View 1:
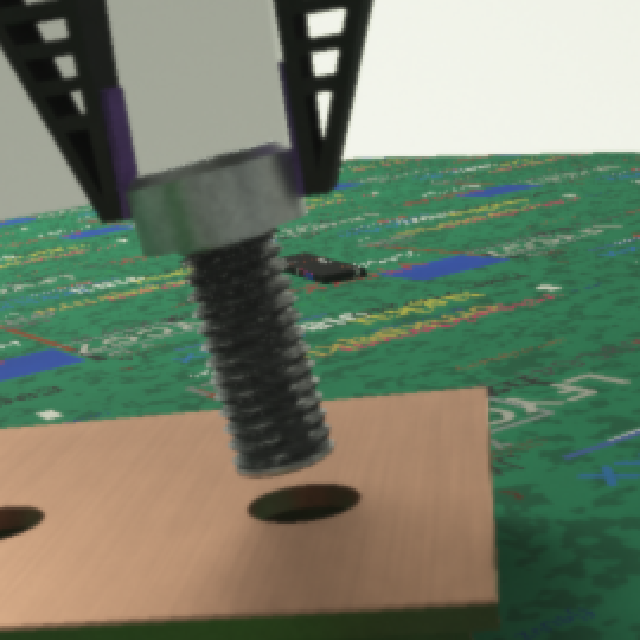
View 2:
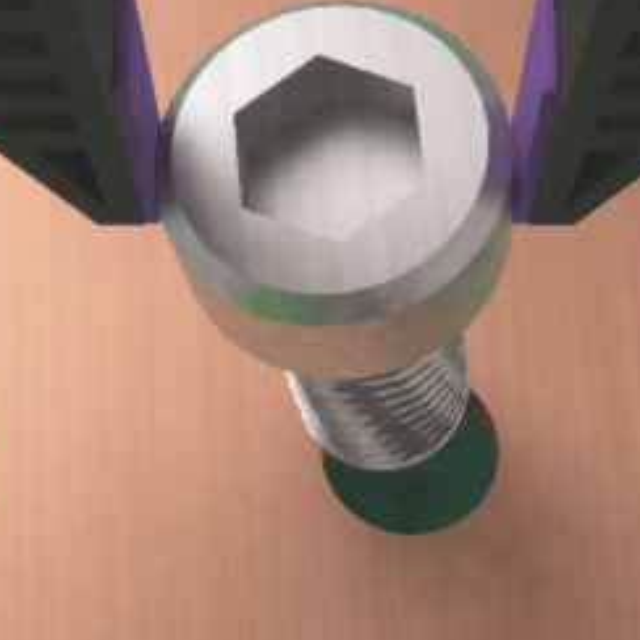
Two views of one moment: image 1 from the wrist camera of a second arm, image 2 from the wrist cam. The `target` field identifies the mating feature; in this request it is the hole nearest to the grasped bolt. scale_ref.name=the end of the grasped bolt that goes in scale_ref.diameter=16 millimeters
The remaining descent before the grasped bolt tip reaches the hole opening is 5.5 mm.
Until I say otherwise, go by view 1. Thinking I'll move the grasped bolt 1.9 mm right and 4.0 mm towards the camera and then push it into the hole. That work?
No. Tilt the grasped bolt's back end 7° right and 2° towards the camera, pivoting on its tip. Then make that move, and slide it straight in.
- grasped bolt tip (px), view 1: [286, 460]
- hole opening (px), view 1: [303, 502]
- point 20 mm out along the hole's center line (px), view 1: [286, 372]
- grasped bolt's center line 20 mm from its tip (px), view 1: [252, 334]
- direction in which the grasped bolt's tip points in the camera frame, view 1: [0.25, 0.95, 0.19]
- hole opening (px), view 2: [410, 448]
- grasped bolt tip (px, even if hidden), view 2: [384, 394]
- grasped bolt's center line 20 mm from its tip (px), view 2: [364, 306]
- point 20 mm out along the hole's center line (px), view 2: [424, 372]
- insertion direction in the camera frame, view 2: [-0.02, 0.26, 0.97]
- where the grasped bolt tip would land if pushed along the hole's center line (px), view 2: [381, 414]
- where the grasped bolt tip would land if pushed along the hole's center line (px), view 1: [290, 495]
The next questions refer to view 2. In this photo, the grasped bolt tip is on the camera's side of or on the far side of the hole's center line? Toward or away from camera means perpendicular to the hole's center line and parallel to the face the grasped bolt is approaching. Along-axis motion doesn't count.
far side
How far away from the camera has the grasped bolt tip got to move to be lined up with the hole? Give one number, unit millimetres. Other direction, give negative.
-3.0
